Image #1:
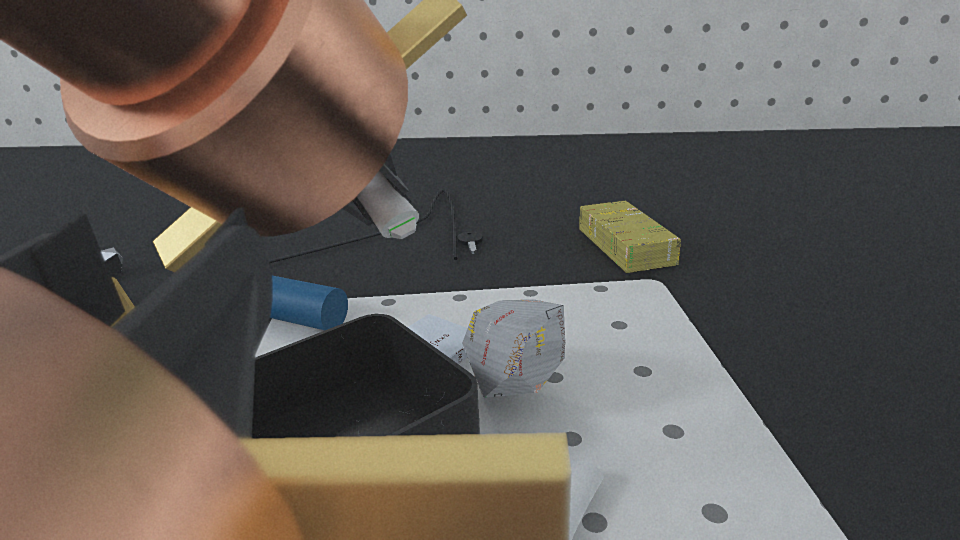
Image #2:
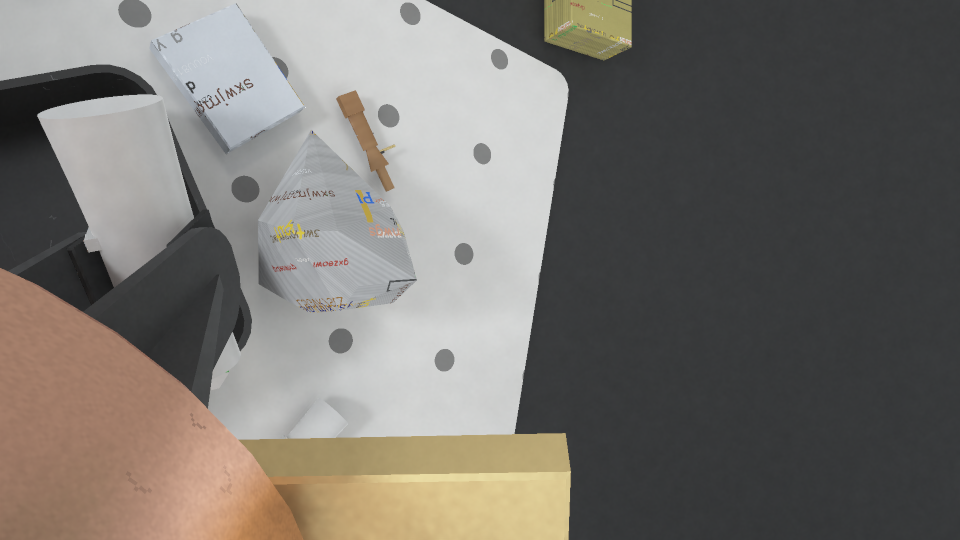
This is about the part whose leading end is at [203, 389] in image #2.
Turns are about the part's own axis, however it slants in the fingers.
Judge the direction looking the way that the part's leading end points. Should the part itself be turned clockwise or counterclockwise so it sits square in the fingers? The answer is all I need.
Clockwise
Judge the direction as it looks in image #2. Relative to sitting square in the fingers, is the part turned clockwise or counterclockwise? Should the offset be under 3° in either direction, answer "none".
Counterclockwise
